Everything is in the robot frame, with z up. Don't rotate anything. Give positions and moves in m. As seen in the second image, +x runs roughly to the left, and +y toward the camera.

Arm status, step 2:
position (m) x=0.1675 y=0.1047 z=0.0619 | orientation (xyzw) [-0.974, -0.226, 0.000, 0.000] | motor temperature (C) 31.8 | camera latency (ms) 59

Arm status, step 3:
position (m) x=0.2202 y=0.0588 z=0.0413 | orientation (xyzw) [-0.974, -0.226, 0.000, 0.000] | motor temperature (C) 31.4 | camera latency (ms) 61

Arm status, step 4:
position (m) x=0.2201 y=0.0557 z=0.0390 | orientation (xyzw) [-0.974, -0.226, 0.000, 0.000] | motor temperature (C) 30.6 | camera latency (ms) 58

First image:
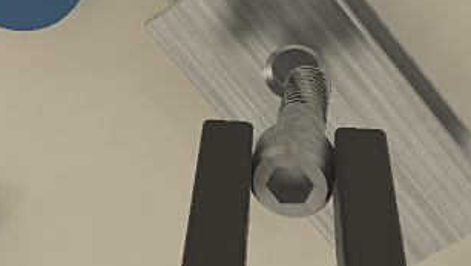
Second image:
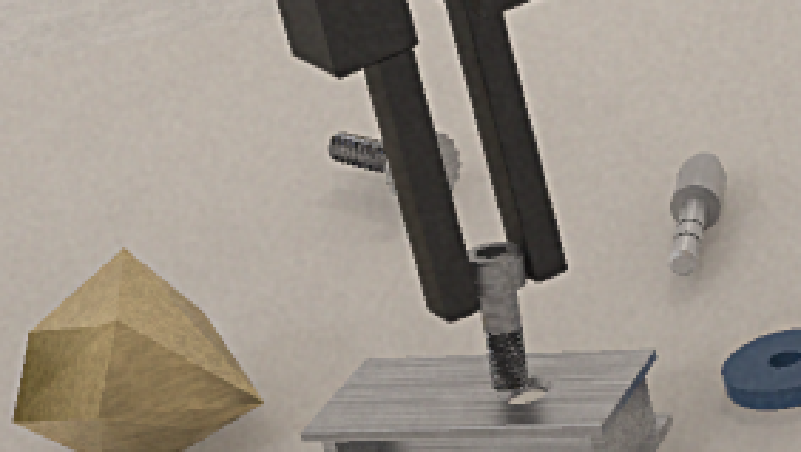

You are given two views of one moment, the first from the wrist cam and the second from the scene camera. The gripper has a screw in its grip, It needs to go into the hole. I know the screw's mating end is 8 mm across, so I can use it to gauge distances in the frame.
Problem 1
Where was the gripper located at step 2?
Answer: x=0.1675 y=0.1047 z=0.0619
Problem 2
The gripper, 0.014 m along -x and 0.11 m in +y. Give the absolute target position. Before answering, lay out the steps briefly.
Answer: Now at x=0.2201 y=0.0557 z=0.0390
Move by x=-0.0140 y=0.1100 z=0.0000
x: 0.2201 - 0.0140 = 0.2061
y: 0.0557 + 0.1100 = 0.1657
z: 0.0390 + 0.0000 = 0.0390
Final answer: x=0.2061 y=0.1657 z=0.0390
